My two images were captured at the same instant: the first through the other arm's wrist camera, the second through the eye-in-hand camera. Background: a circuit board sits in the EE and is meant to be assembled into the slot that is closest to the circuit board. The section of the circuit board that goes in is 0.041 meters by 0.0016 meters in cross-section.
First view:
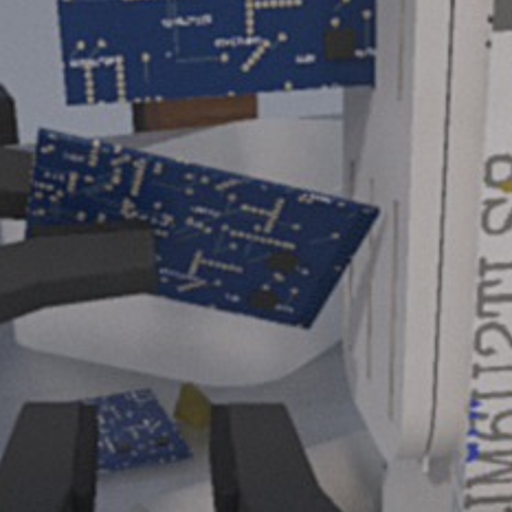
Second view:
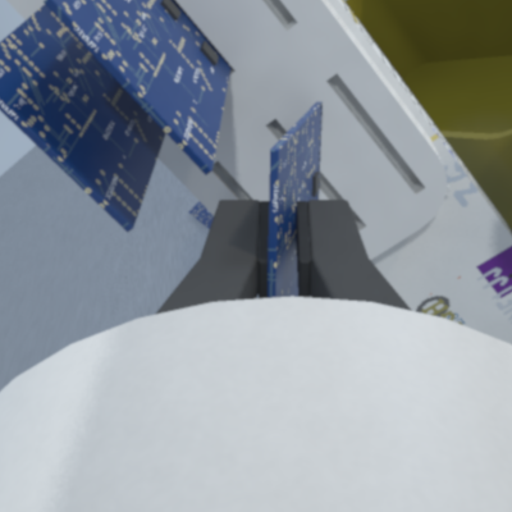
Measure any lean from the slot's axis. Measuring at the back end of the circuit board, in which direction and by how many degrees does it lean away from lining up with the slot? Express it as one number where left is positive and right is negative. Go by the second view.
+8.7°

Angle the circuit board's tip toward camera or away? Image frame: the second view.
toward

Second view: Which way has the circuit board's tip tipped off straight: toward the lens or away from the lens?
Away from the lens, by 14.4°.

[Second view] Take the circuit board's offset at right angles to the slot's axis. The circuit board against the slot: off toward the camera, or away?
toward the camera

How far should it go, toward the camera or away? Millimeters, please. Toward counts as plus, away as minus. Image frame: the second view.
-3 mm

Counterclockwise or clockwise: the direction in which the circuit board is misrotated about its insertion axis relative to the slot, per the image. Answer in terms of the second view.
clockwise
